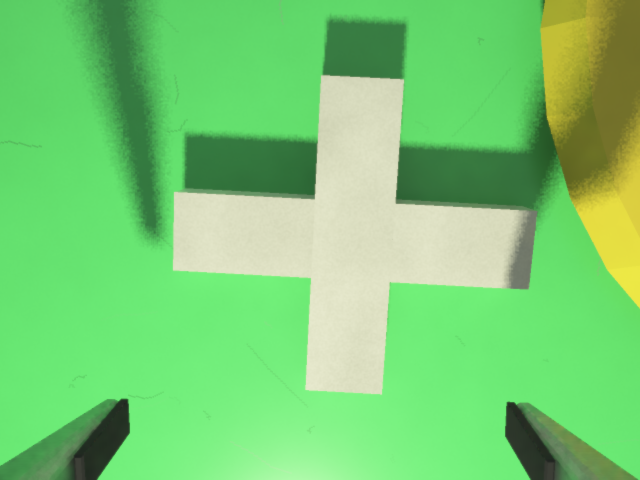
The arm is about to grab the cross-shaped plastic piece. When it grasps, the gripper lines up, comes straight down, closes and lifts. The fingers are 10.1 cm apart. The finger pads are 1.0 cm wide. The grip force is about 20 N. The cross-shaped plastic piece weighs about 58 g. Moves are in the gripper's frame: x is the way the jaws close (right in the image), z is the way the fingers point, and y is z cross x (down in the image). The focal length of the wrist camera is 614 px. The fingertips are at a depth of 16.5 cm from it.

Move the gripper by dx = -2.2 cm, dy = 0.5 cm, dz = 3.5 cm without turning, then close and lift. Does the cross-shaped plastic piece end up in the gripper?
No

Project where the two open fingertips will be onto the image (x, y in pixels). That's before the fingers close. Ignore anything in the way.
(97, 384) and (406, 386)

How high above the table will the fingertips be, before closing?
0.6 cm

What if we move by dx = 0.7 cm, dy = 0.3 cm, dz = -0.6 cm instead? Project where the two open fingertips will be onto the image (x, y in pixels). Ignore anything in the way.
(150, 438) and (539, 442)
